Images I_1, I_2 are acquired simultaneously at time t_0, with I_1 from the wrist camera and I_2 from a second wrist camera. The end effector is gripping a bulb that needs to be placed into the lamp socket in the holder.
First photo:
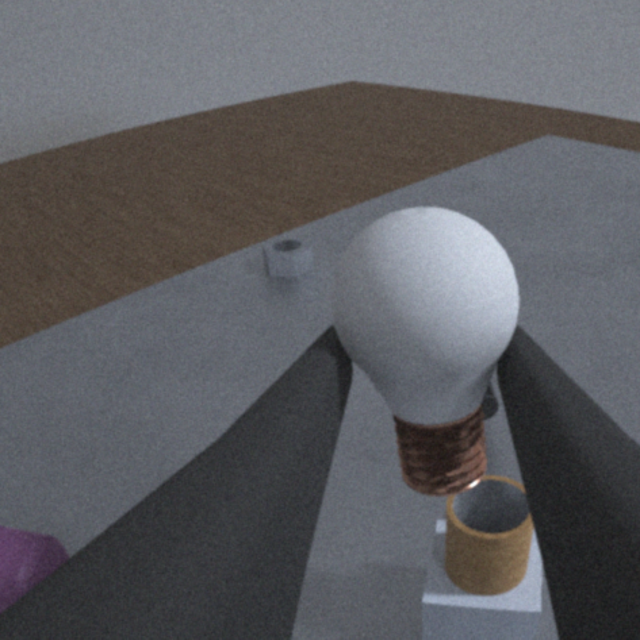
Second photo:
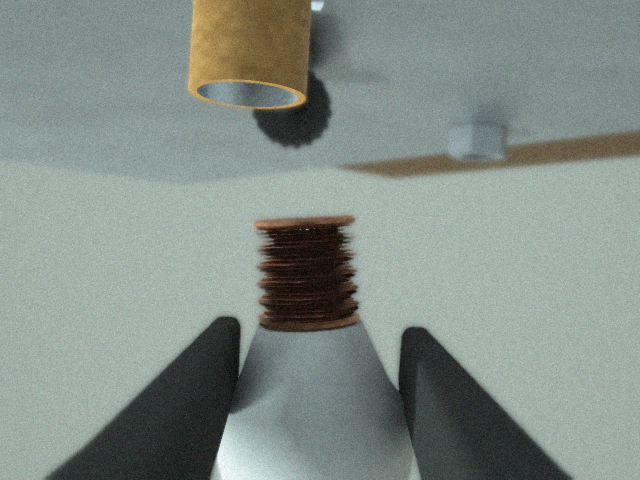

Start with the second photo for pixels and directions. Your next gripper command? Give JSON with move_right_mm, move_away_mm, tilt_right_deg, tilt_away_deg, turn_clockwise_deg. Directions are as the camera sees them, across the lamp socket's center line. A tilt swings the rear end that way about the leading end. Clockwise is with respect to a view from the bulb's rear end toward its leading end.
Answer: {"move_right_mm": -10.7, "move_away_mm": 12.4, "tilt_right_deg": -6, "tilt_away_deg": -5, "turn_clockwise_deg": 0}
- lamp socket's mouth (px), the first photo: (491,505)
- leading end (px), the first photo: (444,471)
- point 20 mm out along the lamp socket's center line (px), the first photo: (497,440)
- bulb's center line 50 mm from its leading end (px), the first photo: (416,224)
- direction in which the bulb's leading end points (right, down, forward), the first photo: [0.10, 0.94, 0.31]
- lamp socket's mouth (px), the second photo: (247,95)
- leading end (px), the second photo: (304,217)
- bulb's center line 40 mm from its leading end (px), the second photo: (316,463)
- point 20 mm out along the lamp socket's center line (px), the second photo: (240,207)
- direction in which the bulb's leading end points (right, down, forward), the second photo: [-0.05, -1.00, -0.05]
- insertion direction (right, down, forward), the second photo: [0.06, -1.00, 0.04]
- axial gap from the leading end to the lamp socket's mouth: 22.0 mm
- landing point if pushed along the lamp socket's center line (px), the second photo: (312,81)
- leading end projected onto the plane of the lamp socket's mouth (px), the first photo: (442,544)
